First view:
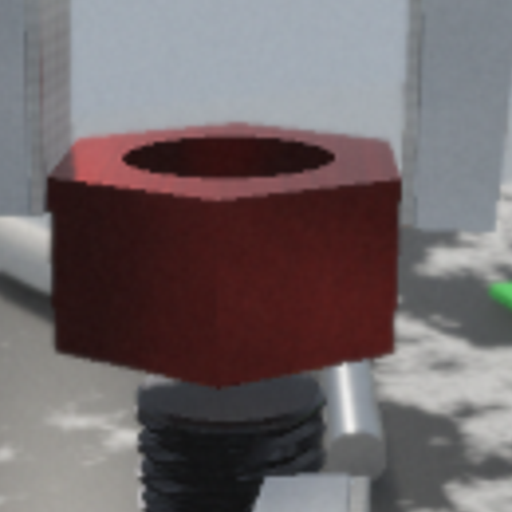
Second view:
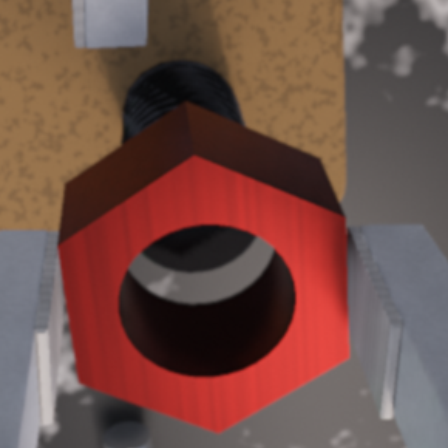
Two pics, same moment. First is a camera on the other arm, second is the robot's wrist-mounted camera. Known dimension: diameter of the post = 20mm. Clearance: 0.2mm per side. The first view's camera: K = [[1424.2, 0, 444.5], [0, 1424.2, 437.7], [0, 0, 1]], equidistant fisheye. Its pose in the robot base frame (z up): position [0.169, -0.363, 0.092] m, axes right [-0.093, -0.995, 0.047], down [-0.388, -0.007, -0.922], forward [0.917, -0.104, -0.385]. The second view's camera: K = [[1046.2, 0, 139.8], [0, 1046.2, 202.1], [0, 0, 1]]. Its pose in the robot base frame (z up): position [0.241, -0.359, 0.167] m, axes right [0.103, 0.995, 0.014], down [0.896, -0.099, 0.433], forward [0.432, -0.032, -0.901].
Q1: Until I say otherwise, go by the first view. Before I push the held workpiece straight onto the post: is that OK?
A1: Yes. It's lined up and straight, so guide it straight on.
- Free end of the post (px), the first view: (229, 387)
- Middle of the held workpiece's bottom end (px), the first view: (228, 324)
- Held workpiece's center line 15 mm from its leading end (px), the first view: (228, 176)
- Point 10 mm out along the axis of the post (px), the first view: (229, 292)
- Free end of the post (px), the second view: (193, 213)
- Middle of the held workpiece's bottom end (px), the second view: (197, 235)
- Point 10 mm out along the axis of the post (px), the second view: (198, 248)
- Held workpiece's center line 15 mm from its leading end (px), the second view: (206, 294)
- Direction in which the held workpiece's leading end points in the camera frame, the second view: [-0.02, -0.43, 0.90]
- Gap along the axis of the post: 0.68 cm
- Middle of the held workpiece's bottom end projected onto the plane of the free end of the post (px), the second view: (194, 211)
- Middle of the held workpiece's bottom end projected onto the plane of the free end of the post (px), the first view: (229, 387)
